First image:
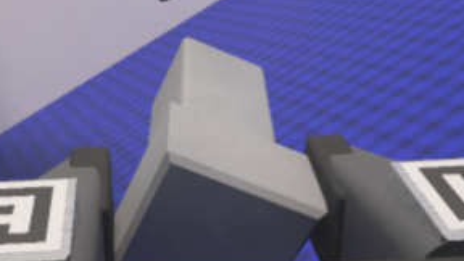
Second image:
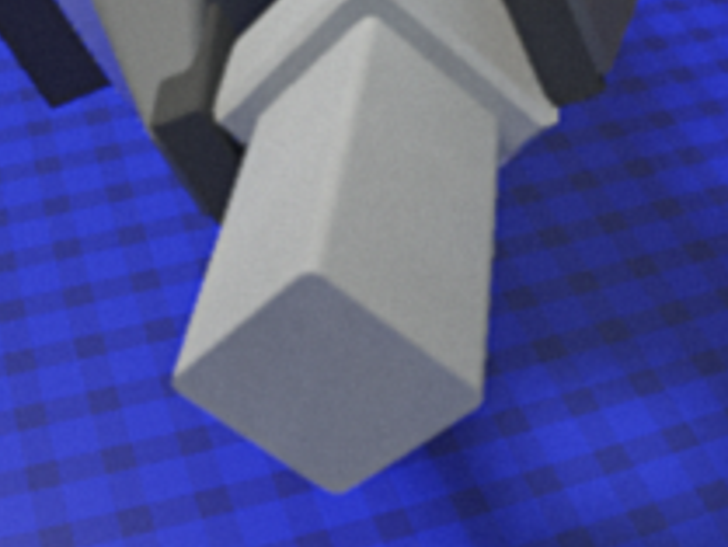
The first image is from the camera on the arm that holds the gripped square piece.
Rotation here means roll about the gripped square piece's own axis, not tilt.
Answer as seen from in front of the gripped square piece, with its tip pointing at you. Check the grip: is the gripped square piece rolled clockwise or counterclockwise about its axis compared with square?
counterclockwise
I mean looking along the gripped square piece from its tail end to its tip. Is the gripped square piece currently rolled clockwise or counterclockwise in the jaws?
clockwise
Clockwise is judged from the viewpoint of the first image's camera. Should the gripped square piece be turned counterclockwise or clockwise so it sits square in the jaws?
counterclockwise
